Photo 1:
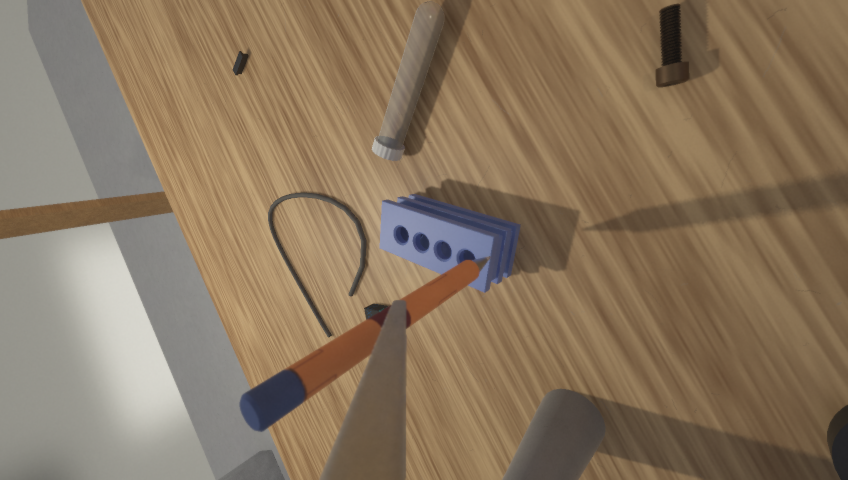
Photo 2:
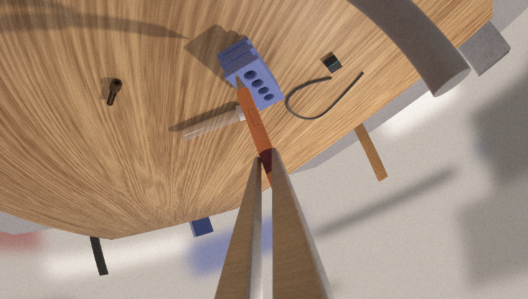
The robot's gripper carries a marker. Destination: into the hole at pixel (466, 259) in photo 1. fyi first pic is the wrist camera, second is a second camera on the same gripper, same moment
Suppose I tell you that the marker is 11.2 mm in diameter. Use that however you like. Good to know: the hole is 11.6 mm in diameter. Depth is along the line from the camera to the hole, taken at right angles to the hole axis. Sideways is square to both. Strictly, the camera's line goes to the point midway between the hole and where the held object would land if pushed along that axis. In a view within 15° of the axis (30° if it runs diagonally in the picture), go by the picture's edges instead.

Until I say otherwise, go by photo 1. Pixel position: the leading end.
x=489, y=257

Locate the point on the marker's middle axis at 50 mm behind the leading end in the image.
x=440, y=289

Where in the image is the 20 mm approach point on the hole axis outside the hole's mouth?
x=446, y=269

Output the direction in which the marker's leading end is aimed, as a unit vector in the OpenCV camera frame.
[0.58, -0.26, 0.77]

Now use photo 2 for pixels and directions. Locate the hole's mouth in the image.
x=250, y=75

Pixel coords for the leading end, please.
x=235, y=73

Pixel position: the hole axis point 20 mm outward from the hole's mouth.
x=256, y=91

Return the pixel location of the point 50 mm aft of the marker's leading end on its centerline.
x=253, y=117

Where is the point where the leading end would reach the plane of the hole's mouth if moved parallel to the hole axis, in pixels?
x=234, y=71

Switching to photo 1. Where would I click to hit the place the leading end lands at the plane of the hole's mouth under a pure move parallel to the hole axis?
x=491, y=255

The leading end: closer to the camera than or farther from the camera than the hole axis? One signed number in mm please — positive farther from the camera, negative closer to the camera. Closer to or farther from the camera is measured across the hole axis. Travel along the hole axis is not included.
-17.3

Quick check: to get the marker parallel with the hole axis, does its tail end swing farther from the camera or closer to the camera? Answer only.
Farther

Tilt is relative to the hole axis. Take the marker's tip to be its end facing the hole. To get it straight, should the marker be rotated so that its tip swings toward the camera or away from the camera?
Toward the camera

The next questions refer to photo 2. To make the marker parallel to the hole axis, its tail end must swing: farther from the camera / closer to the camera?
Farther

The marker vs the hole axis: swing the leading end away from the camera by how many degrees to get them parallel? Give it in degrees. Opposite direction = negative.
-3.0
